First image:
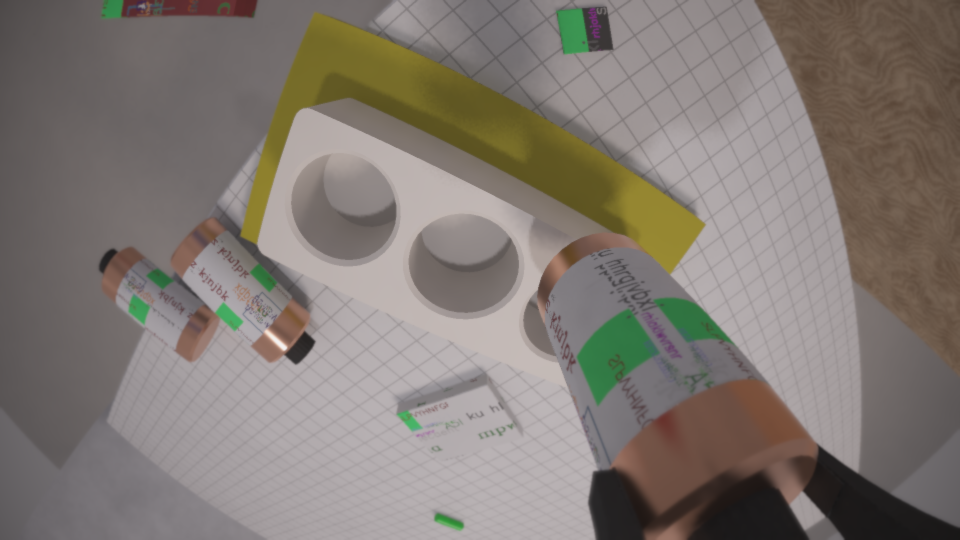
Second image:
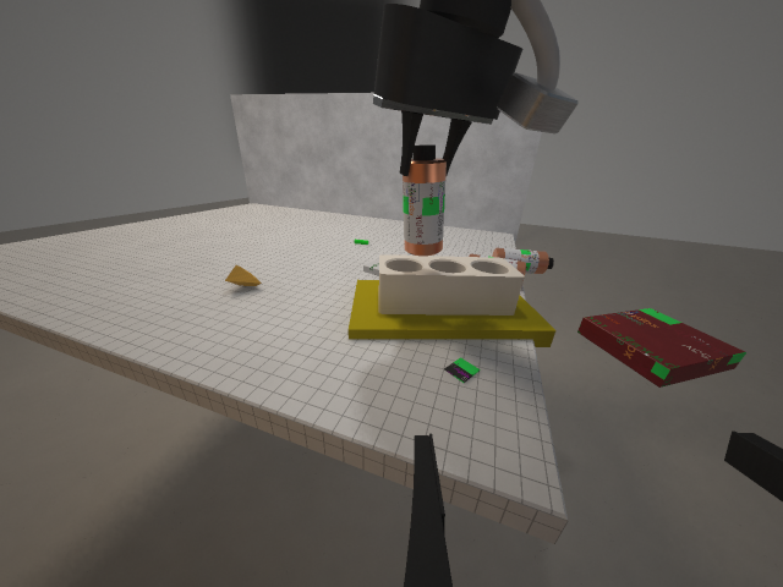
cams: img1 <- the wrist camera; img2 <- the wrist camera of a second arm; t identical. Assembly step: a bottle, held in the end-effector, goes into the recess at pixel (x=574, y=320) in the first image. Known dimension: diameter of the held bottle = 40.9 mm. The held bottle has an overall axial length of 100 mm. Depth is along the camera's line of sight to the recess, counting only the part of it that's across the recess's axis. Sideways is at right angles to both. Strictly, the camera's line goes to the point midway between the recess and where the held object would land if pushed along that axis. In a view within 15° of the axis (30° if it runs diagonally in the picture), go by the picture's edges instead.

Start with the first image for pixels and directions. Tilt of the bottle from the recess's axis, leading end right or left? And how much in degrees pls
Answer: Left, 5 degrees

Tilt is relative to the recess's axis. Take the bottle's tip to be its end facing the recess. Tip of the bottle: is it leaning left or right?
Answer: Left.

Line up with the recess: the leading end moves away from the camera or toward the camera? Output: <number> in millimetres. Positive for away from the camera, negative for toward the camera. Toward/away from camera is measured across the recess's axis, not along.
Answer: 29.9

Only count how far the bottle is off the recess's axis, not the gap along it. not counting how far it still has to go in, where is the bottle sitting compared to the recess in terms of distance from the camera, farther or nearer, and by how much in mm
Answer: nearer, 29.9 mm

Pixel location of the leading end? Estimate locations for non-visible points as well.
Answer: (595, 287)

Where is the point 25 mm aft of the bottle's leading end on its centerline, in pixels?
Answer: (623, 330)

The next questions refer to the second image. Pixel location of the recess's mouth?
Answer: (404, 264)

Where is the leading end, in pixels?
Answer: (423, 249)

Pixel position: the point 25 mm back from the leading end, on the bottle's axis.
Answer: (423, 226)

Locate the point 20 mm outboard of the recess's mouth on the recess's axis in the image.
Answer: (405, 248)

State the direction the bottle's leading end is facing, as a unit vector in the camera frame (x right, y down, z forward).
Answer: [0.03, 0.88, 0.48]

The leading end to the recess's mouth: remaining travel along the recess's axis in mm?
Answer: 27.8 mm

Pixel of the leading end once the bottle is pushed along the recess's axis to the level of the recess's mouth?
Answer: (421, 273)

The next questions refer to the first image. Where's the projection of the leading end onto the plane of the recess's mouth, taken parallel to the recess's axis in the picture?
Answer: (578, 252)

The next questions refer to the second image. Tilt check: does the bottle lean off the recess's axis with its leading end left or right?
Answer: Right
